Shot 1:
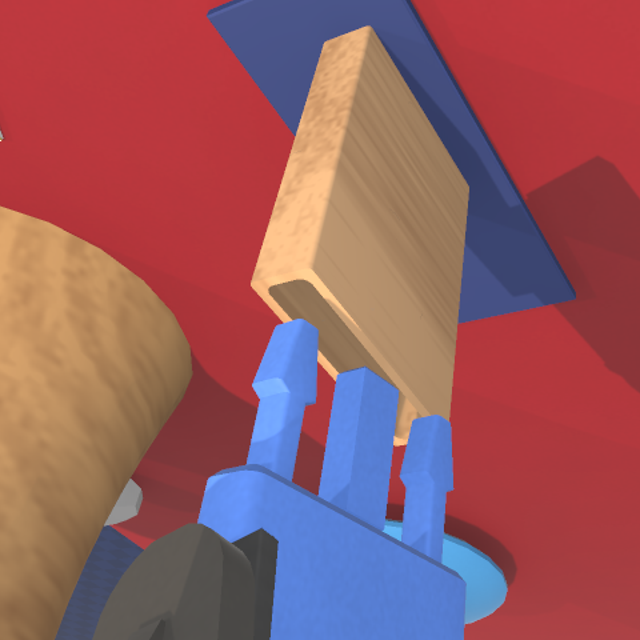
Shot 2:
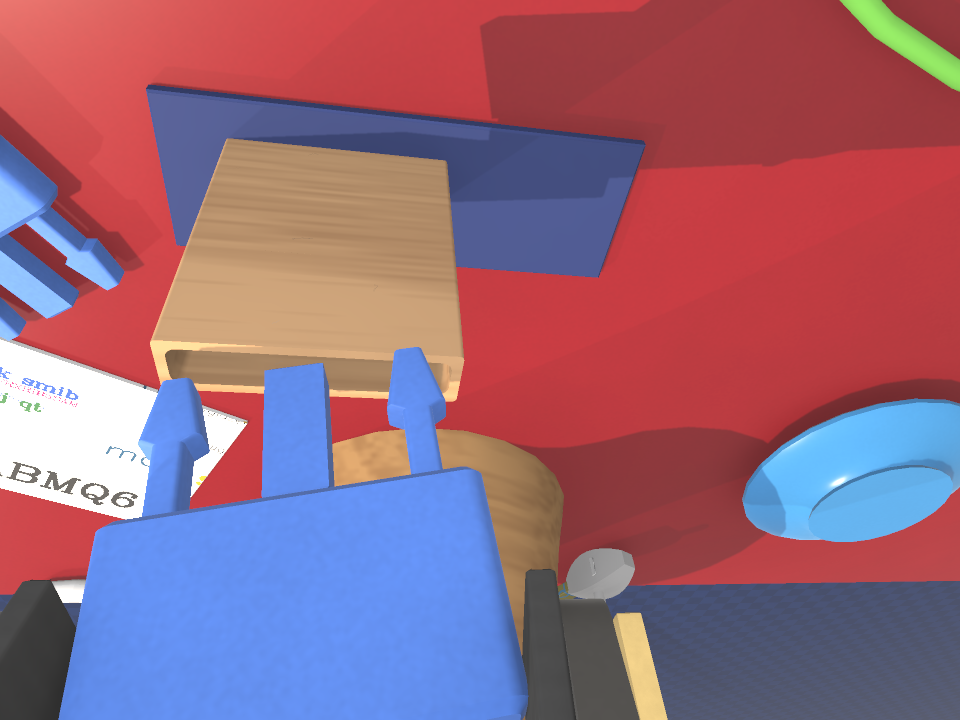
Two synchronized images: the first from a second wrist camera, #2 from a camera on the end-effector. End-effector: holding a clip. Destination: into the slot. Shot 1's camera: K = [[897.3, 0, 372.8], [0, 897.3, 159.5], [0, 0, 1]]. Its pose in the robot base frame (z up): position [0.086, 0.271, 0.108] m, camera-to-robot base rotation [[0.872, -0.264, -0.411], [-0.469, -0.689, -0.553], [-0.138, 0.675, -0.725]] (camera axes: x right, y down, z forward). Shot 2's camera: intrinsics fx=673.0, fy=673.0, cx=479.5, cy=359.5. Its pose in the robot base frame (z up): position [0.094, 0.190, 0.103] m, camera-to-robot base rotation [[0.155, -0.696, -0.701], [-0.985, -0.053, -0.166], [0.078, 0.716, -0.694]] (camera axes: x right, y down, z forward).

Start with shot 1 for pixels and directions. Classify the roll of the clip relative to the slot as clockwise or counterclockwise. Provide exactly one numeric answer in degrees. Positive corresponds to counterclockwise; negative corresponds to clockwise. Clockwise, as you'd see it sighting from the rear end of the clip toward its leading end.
9
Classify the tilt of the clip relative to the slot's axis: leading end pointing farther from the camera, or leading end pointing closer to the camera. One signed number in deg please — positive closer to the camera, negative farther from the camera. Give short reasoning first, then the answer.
Leading end at [368, 378]
20 mm back along its center line: [344, 563]
If it were straight, that would be at [339, 553]
The difference has a component of 10.2 px farther from the camera
At about 4.27 px/mm, that's 10.2 / 4.27 = 2.4 mm
Its rear end leans asin(2.4 / 20) = 7° that way, so its leading end points closer to the camera
So: 7
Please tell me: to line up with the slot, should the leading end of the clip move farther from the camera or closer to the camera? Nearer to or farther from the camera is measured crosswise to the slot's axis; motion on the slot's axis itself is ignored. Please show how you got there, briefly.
Shot 1: leading end at [368, 378], slot at [356, 366]
Shot 2: leading end at [297, 375], slot at [313, 373]
Let g be the gap along the axis, d the offset away from shot 1's camera, and s the offset to the right in shot 1
s ≈ 1.6 mm
In shot 1 it looks 1.1 mm out along the axis: 0.83 g + 0.55 d - 0.01 s = 1.1
In shot 2 it looks -1.7 mm across the axis (right is positive): 0.88 d + 0.48 s = -1.7
Solving: g = 3.2 mm, d = -2.8 mm
So: Farther
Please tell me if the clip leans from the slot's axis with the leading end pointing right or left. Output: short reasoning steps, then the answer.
Leading end at [368, 378]
20 mm back along its center line: [344, 563]
If it were straight, that would be at [339, 553]
The difference has a component of 6.6 px right
At about 10.18 px/mm, that's 6.6 / 10.18 = 0.6 mm
Its rear end leans asin(0.6 / 20) = 2° that way, so its leading end points left
So: Left
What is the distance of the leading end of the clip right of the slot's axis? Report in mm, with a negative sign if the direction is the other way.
1.6
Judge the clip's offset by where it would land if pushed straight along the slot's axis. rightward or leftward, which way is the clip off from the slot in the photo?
rightward
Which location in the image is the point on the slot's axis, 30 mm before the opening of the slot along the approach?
[308, 635]
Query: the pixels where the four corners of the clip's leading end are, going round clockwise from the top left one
[272, 326], [301, 317], [452, 424], [425, 430]
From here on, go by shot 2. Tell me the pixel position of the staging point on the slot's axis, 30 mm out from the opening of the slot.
[281, 625]
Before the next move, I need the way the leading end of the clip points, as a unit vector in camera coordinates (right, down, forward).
[-0.19, -0.74, 0.64]
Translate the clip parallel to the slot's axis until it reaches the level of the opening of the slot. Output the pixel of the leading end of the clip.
[300, 354]
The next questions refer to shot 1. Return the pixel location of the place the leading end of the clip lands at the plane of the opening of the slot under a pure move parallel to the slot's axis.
[372, 355]
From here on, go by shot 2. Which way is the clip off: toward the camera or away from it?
Toward the camera, 2.8 mm.
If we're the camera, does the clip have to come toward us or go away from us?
away from us
